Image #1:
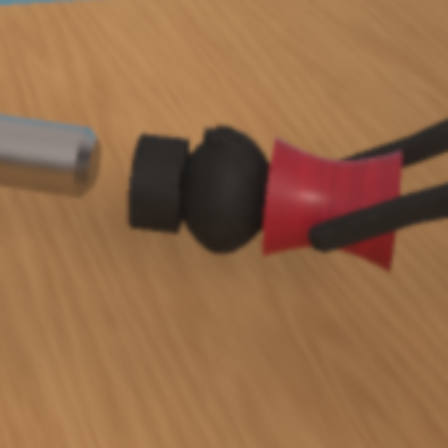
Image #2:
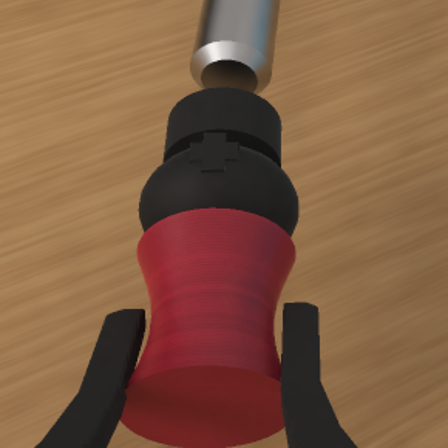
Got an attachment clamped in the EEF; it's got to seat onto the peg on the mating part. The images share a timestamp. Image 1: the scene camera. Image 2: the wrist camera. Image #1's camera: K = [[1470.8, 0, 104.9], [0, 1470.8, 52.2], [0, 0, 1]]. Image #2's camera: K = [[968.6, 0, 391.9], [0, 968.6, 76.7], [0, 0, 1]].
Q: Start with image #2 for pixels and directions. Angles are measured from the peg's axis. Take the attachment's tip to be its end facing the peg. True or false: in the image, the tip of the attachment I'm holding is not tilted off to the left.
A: False
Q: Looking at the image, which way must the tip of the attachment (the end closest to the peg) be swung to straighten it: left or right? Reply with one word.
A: right
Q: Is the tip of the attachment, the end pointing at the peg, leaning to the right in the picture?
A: No
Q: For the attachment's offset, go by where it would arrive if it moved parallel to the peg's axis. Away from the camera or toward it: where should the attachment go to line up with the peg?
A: Toward it
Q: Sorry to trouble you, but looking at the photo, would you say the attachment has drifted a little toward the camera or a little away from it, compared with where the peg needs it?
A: away
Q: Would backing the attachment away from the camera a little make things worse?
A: Yes
